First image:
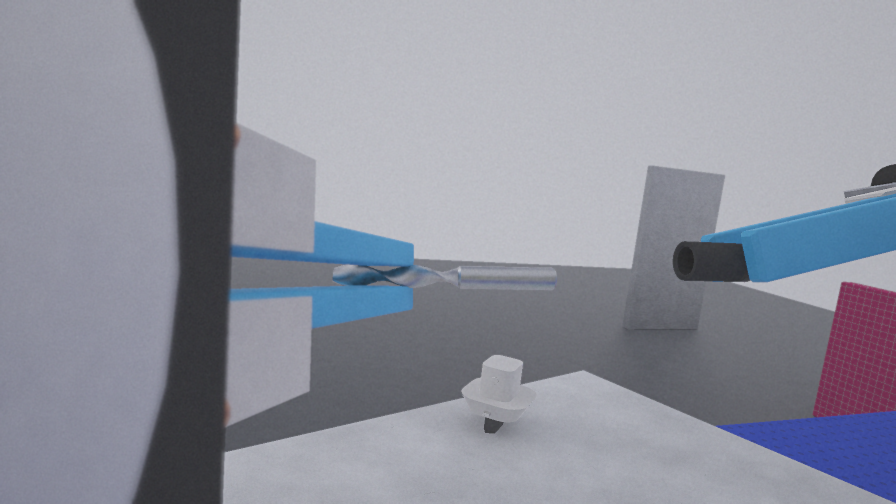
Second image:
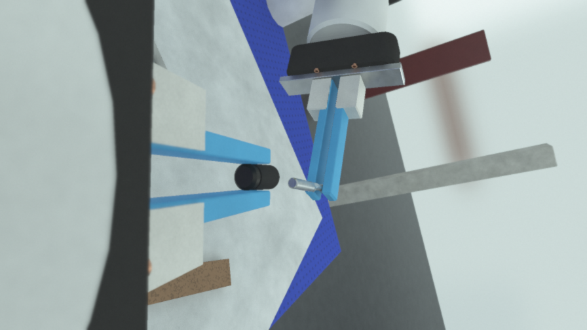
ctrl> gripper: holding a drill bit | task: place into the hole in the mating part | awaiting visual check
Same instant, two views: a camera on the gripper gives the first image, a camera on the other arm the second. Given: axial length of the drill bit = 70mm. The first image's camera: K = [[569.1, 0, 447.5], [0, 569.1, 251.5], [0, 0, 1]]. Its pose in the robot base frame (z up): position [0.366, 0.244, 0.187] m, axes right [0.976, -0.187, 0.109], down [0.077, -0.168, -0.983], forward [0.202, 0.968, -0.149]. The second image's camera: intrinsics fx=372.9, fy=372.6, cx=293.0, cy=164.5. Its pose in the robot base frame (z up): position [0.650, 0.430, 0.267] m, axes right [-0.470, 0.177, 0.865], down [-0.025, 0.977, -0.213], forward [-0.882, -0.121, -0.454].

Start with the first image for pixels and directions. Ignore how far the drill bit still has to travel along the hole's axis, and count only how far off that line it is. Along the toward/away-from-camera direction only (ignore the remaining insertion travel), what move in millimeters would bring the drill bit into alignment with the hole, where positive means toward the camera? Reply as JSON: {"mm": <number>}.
{"mm": 3}
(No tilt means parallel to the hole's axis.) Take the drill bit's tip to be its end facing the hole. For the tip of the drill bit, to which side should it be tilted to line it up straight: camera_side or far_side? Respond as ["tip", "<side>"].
["tip", "far_side"]
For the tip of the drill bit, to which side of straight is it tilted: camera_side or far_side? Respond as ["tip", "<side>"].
["tip", "camera_side"]
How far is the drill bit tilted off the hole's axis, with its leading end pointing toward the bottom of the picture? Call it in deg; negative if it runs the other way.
0
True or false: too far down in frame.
True
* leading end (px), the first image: (554, 279)
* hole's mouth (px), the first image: (684, 260)
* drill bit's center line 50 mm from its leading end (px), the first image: (397, 276)
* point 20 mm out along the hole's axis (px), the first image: (628, 259)
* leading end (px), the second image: (292, 183)
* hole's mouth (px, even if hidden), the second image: (268, 177)
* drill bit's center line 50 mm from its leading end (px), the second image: (320, 188)
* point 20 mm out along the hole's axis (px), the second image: (285, 177)
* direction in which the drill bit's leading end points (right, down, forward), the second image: [-0.42, -0.13, -0.90]
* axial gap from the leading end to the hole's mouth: 44 mm
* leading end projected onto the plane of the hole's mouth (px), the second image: (257, 183)
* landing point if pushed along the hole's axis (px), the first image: (677, 282)
